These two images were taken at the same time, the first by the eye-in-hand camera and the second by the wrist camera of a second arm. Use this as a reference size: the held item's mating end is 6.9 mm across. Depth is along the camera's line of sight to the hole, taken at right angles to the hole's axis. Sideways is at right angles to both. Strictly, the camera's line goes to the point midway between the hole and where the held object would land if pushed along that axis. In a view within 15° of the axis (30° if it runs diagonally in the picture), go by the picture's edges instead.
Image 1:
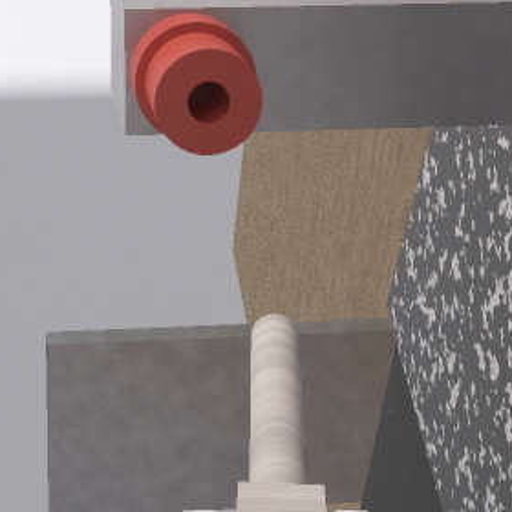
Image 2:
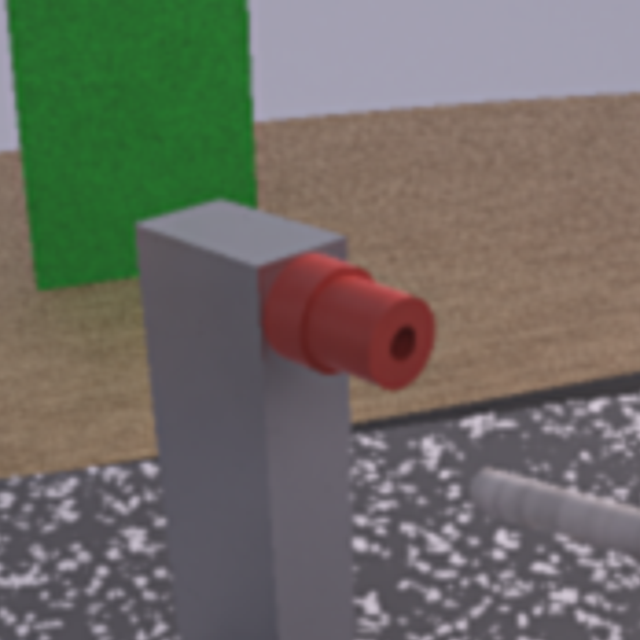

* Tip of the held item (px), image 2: (483, 489)
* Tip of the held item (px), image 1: (274, 334)
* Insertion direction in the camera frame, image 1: [-0.10, -0.19, 0.98]
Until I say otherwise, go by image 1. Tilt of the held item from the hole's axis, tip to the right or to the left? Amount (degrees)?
Right, 10°
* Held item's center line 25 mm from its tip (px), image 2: (610, 526)
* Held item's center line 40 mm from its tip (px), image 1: (278, 476)
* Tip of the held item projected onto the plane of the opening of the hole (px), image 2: (304, 407)
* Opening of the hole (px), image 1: (208, 102)
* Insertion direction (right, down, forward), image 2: [-0.69, -0.28, 0.66]
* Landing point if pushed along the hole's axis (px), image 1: (231, 244)
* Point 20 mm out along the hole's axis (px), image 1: (225, 129)
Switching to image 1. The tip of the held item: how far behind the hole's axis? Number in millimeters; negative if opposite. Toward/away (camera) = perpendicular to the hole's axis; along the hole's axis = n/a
25.2
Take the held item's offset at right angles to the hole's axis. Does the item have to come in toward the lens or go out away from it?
in
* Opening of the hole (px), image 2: (403, 344)
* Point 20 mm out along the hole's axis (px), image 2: (483, 374)
